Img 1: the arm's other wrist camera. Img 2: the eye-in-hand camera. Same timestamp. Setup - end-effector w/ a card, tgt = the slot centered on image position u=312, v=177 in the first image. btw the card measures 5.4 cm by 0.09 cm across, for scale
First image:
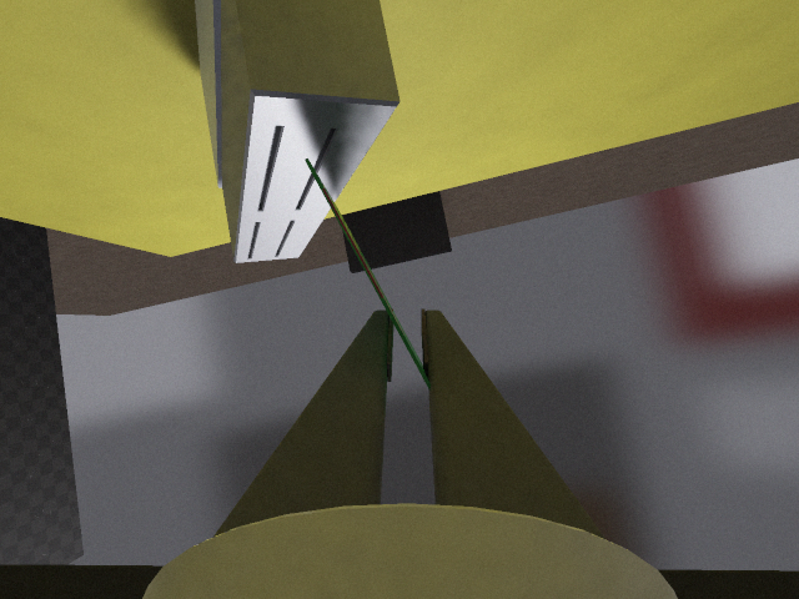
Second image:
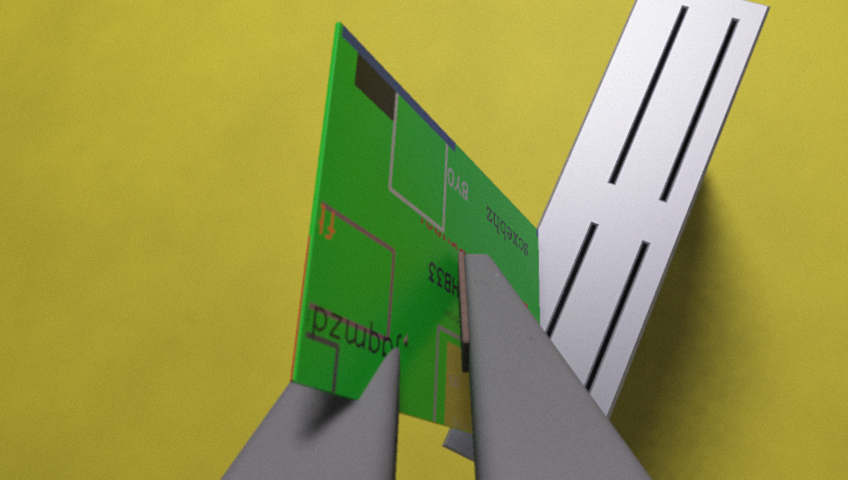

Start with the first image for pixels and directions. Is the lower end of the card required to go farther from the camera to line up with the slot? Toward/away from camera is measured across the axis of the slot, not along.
yes
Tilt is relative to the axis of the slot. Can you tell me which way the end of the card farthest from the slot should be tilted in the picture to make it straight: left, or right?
Left
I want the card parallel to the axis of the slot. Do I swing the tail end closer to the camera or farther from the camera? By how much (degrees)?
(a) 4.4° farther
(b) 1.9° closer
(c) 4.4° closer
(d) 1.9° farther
c
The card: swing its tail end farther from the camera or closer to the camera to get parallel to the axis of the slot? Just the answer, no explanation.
closer
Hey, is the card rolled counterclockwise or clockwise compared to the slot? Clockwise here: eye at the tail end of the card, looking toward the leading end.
counterclockwise
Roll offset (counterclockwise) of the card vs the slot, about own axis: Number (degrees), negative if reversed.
24.6
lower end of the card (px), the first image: (324, 188)
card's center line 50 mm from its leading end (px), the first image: (403, 334)
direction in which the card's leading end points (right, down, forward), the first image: [-0.48, -0.88, -0.03]
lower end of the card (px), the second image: (538, 334)
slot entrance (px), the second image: (553, 322)
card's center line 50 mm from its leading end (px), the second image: (441, 267)
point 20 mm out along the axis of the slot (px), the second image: (551, 307)
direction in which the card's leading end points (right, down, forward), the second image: [0.49, 0.36, 0.80]
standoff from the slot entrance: 5.9 mm
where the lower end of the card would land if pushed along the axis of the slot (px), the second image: (539, 338)
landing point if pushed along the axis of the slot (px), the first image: (321, 170)
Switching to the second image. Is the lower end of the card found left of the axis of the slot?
yes
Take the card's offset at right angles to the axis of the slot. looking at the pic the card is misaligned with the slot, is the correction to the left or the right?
to the right
